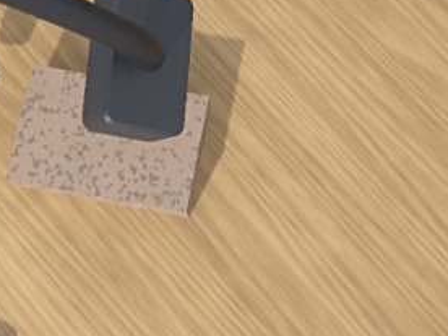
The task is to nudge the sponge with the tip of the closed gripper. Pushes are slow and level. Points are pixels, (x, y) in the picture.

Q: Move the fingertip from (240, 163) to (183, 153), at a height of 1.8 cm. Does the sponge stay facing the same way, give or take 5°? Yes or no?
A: Yes
